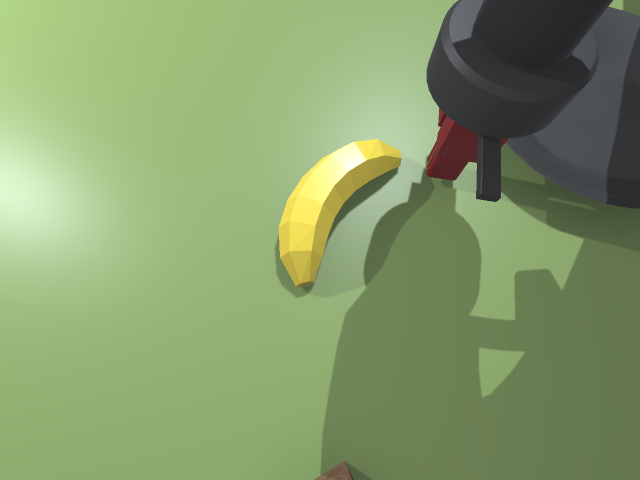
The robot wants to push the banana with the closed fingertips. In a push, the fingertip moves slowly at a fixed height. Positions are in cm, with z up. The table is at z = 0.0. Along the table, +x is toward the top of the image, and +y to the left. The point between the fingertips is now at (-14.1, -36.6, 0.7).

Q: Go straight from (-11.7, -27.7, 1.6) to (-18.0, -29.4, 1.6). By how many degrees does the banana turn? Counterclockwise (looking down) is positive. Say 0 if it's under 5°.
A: -33
